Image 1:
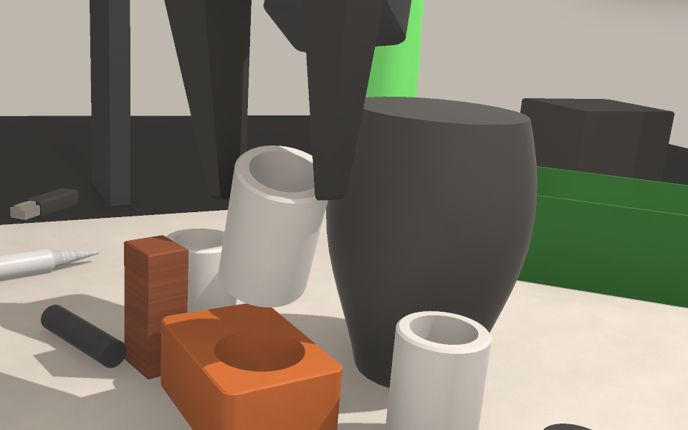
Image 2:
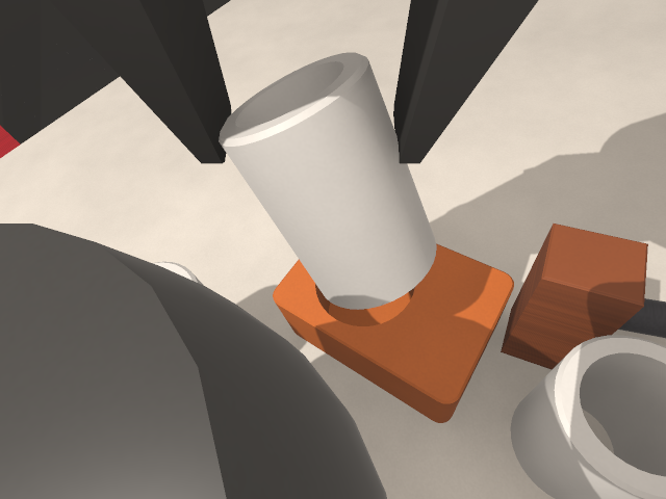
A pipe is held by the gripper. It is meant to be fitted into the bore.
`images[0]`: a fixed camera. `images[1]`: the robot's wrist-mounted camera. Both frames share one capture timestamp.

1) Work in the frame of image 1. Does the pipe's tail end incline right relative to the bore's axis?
Yes
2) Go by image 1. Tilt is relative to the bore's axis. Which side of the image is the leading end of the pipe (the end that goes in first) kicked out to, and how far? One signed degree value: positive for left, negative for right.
6°
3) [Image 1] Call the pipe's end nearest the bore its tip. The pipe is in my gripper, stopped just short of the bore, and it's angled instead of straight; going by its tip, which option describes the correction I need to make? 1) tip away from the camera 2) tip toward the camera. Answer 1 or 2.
2
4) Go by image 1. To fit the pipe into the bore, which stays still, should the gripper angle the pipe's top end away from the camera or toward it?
Angle the top end 21 degrees away from the camera.
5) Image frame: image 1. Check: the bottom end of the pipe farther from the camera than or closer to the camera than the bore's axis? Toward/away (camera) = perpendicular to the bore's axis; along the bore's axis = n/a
Farther
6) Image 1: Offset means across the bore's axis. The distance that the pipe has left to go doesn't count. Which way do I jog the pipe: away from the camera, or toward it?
toward
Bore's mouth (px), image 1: (259, 349)
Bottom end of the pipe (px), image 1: (263, 275)
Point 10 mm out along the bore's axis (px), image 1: (261, 325)
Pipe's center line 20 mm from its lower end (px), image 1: (271, 235)
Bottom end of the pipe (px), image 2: (374, 259)
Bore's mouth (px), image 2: (364, 279)
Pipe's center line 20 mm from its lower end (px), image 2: (345, 203)
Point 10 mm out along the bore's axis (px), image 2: (361, 264)
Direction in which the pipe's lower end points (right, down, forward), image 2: [0.42, 0.70, 0.58]
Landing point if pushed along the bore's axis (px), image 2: (380, 301)
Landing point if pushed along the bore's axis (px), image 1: (260, 338)
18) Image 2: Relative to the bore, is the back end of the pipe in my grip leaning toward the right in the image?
No
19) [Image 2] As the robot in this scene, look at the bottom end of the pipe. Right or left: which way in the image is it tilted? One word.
right
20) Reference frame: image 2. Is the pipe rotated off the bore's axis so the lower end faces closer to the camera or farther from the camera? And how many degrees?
17° closer
